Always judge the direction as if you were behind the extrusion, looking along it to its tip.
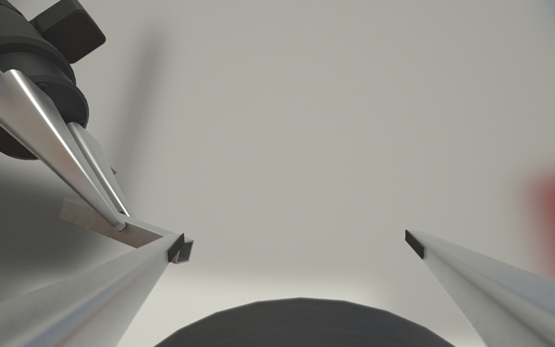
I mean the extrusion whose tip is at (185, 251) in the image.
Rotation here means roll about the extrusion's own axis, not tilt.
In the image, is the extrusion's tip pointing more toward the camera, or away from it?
toward

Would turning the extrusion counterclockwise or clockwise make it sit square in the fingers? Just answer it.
counterclockwise
